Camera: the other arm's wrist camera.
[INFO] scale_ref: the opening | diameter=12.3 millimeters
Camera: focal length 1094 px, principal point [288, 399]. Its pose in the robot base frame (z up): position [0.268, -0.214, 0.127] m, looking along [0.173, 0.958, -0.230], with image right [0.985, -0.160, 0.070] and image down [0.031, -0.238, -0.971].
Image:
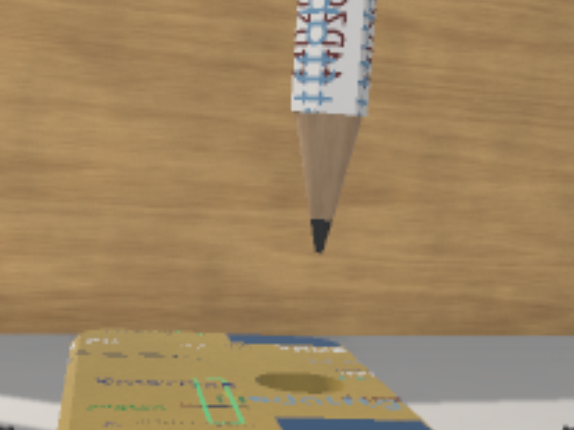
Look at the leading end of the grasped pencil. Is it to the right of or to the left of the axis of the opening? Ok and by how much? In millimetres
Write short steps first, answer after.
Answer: Lower end at [318, 252], opening at [301, 382]
Gap along the axis ≈ 17.3 mm
Pushed straight in, it lands at [308, 382]
Its miss has a component of 7.9 px right
Scale that way ≈ 7.5 px/mm
Offset = 7.9 / 7.5 = 1.1 mm
Final answer: 1.1 mm right

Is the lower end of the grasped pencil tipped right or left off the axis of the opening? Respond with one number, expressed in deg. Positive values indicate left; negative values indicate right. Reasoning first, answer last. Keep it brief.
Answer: Lower end at [318, 252]
20 mm back along its center line: [330, 93]
If it were straight, that would be at [331, 93]
The difference has a component of 0.5 px left
At about 7.95 px/mm, that's 0.5 / 7.95 = 0.1 mm
Its rear end leans asin(0.1 / 20) = 0° that way
Final answer: 0

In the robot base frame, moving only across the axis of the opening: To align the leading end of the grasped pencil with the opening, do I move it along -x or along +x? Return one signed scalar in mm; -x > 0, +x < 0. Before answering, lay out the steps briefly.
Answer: Move right ≈ -1.1 mm, along [0.98, -0.19, 0.00]
Move to the far side ≈ -0.5 mm, along [0.19, 0.98, 0.00]
x: -1.1 × 0.98 + -0.5 × 0.19 = -1.2 mm
Final answer: 1.2

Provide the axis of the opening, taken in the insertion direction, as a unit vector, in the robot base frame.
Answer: [0.00, 0.00, -1.00]

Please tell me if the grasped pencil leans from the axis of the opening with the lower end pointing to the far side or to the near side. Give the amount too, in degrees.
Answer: 0 degrees

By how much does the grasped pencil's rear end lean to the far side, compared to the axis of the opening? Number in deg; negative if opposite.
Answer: 0

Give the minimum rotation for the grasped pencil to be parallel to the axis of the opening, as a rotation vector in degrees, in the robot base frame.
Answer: [0, 0, 0]

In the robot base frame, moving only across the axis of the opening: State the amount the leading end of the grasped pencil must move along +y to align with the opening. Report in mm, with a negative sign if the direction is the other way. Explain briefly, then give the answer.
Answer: Move right ≈ -1.1 mm, along [0.98, -0.19, 0.00]
Move to the far side ≈ -0.5 mm, along [0.19, 0.98, 0.00]
y: -1.1 × -0.19 + -0.5 × 0.98 = -0.3 mm
Final answer: -0.3

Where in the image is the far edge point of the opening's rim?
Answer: [301, 373]

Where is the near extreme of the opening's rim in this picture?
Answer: [300, 392]

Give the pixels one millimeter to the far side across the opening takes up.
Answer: 1.6
